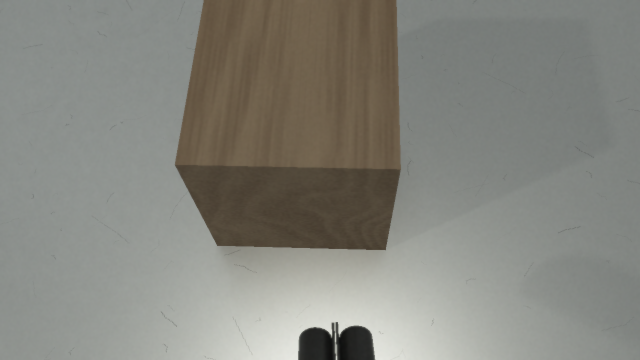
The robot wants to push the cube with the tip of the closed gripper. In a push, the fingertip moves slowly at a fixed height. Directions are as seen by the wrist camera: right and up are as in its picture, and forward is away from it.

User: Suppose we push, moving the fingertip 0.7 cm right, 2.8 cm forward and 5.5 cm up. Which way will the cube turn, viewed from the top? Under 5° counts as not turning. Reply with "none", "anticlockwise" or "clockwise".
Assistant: anticlockwise

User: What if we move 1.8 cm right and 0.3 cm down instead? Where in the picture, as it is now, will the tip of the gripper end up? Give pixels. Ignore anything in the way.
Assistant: [414, 354]
